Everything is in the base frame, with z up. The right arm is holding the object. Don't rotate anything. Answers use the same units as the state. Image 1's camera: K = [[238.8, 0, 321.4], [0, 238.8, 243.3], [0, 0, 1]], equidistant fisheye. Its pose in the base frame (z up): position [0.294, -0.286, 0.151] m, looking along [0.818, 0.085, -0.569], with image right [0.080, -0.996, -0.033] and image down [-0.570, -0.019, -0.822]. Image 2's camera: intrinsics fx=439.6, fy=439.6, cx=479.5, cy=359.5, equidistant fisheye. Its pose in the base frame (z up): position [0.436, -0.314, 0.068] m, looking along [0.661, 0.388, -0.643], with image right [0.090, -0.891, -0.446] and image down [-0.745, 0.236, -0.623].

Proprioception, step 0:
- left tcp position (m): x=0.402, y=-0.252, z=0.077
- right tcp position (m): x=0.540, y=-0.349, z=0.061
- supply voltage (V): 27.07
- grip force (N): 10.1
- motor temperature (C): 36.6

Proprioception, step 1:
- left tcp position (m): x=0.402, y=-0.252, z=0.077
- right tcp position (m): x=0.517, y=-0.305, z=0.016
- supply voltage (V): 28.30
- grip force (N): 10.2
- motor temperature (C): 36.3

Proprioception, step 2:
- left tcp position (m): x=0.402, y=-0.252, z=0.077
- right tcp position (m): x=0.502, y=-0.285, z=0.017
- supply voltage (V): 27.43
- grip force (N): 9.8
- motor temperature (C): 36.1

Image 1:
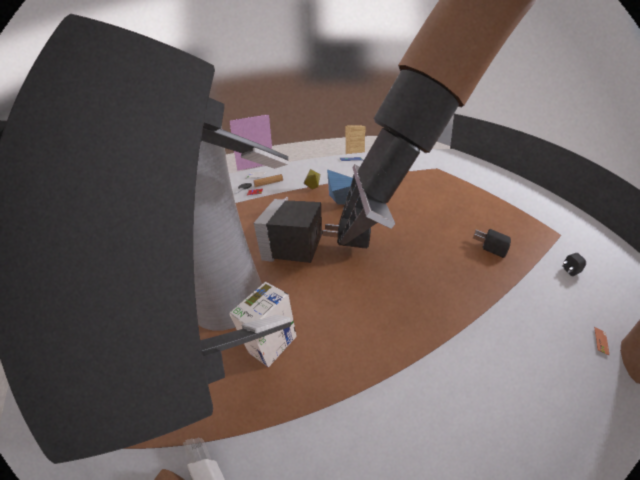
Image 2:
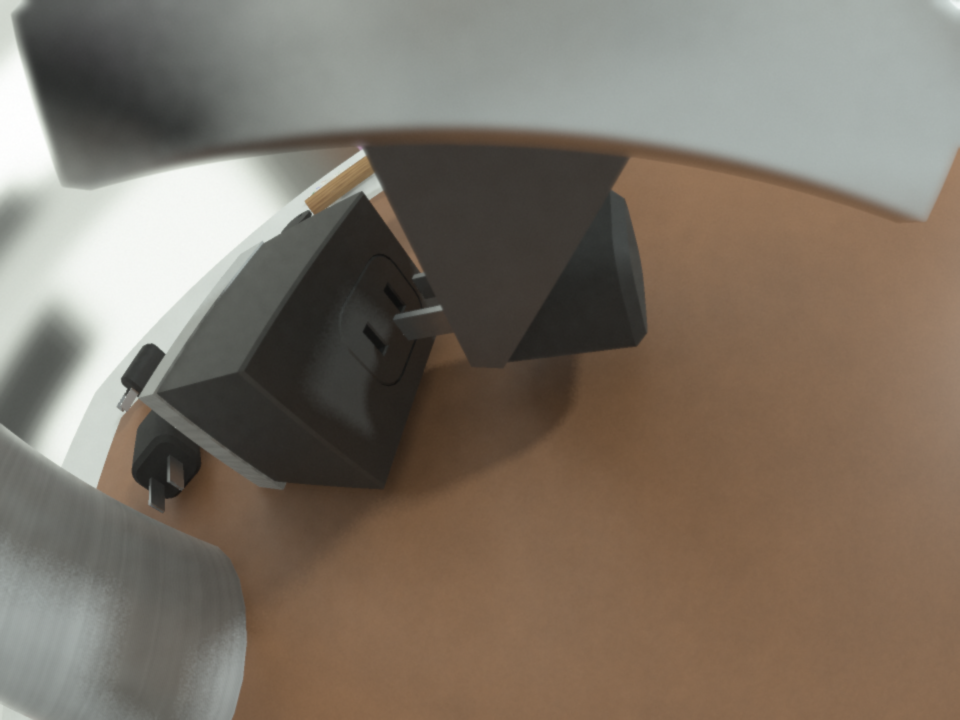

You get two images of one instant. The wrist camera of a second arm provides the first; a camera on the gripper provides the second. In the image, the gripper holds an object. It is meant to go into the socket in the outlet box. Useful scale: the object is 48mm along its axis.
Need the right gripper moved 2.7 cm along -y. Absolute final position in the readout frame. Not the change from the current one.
x=0.502, y=-0.312, z=0.017
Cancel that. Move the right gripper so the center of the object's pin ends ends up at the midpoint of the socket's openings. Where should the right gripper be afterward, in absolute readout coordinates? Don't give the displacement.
x=0.501, y=-0.279, z=0.017
